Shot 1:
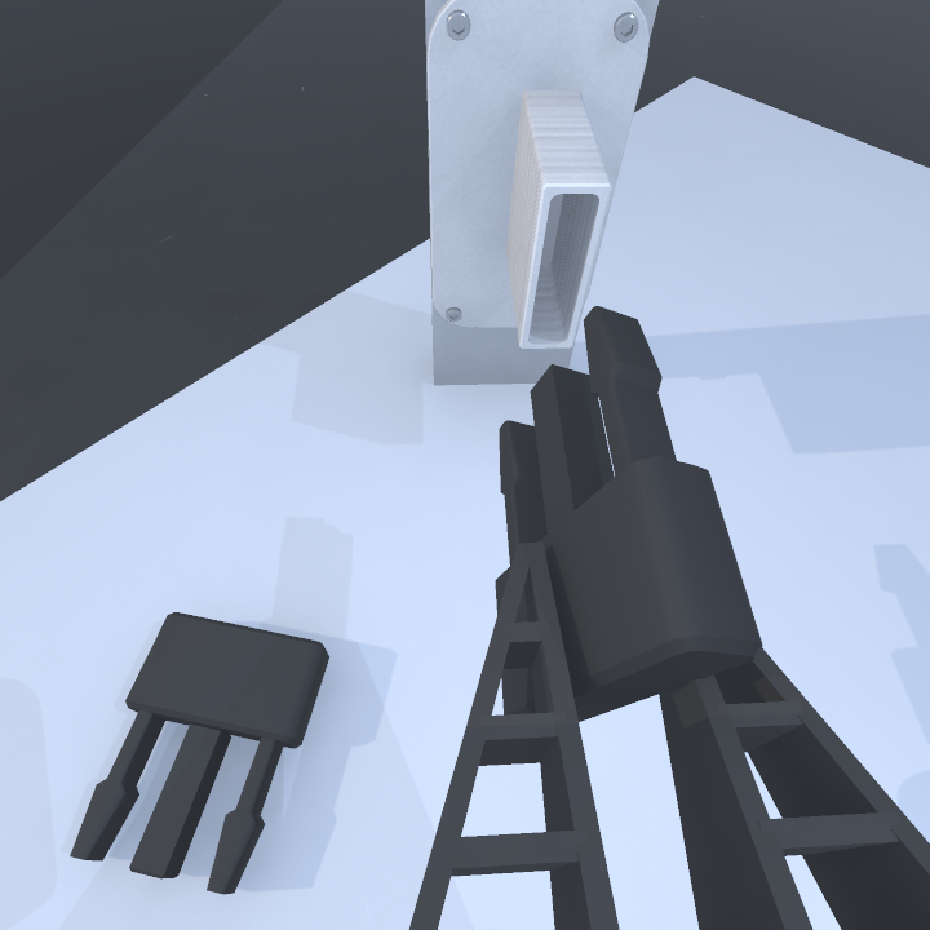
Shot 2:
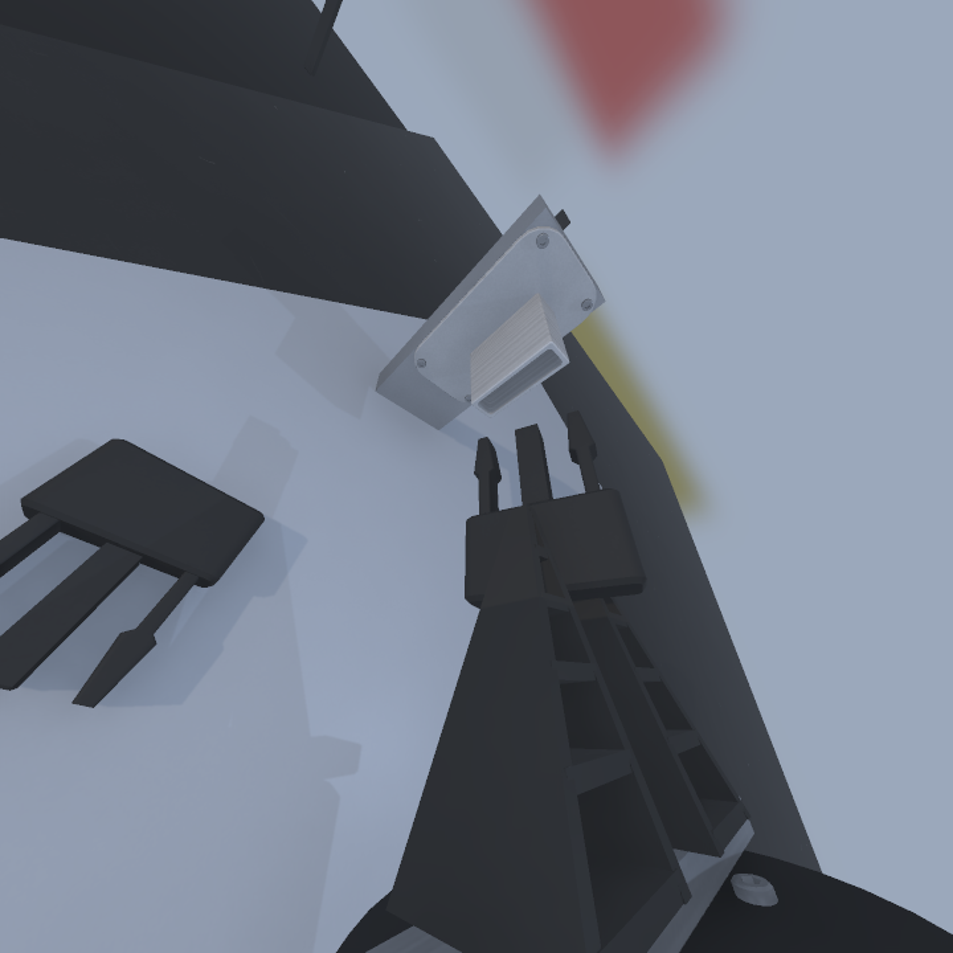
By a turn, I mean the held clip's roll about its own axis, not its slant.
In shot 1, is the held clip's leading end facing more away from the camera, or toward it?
away
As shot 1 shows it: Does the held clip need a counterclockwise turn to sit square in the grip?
yes
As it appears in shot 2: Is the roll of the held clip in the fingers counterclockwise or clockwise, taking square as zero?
clockwise
